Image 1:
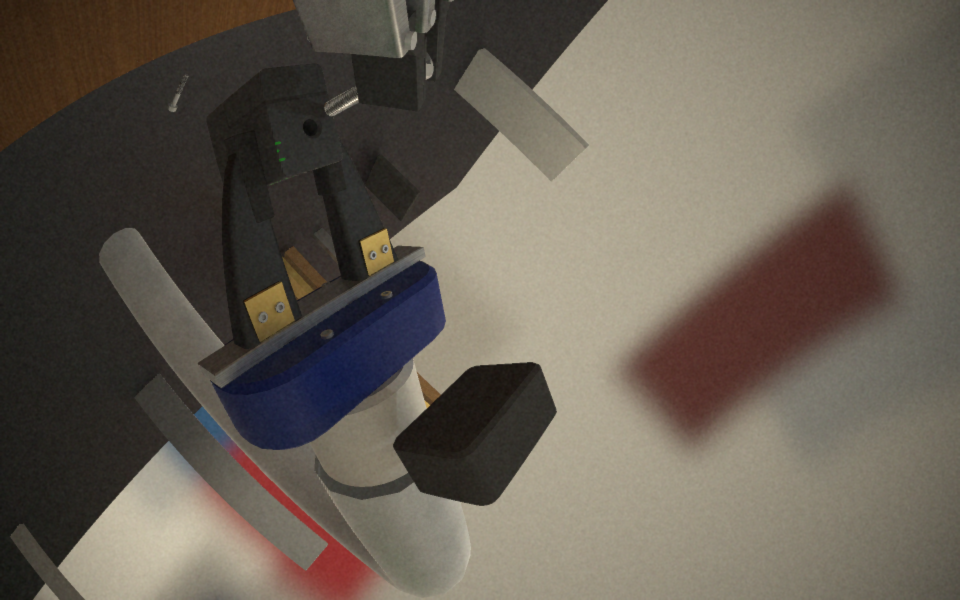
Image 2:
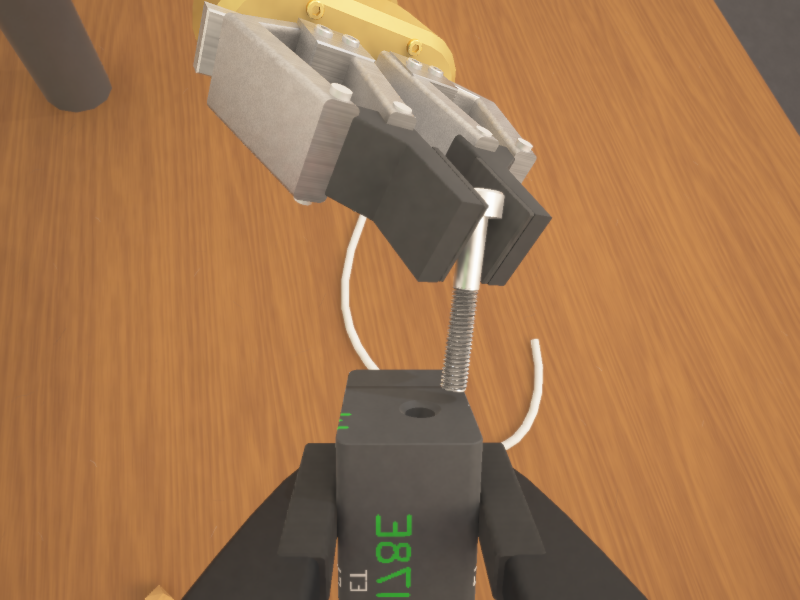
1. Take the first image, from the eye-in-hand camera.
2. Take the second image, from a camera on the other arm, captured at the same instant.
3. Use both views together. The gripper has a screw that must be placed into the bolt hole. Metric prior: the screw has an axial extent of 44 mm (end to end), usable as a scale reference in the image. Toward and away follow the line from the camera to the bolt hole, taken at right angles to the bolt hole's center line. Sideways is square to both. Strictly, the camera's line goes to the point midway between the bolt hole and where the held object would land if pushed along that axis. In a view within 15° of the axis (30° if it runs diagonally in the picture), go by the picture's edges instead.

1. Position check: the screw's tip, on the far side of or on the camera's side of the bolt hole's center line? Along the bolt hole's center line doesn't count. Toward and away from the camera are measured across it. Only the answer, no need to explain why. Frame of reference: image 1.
far side

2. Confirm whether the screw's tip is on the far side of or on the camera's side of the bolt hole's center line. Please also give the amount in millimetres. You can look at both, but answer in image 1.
far side, 8.5 mm

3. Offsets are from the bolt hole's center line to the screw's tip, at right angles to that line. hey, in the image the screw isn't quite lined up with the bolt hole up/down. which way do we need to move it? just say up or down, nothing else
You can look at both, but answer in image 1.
down

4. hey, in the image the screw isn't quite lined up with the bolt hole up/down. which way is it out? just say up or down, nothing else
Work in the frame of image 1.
up

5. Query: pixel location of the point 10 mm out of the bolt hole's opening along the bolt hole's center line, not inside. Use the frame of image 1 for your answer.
(328, 119)

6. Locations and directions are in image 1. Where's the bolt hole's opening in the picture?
(312, 126)

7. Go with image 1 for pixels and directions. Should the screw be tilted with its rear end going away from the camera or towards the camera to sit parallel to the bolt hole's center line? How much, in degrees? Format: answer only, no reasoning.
towards, 7 deg

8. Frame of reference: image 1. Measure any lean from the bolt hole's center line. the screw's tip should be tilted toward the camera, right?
no

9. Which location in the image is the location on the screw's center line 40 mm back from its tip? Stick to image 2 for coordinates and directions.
(475, 208)

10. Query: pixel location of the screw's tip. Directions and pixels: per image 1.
(329, 109)

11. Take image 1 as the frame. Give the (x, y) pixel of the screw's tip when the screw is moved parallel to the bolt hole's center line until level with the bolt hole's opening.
(325, 111)

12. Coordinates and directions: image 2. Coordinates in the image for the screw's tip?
(453, 388)

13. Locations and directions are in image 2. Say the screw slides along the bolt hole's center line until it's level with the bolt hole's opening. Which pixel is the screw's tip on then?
(452, 399)

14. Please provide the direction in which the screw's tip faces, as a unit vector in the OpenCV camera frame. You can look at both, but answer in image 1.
[-0.86, 0.08, 0.50]

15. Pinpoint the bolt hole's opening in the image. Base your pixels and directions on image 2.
(420, 408)

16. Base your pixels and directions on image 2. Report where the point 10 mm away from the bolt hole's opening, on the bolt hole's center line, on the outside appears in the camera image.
(421, 364)
